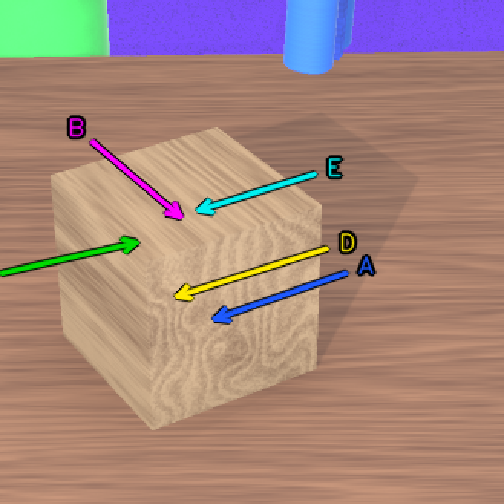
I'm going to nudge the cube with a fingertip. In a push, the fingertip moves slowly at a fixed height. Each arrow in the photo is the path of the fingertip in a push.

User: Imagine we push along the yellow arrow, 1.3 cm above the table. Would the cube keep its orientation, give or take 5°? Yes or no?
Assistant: No
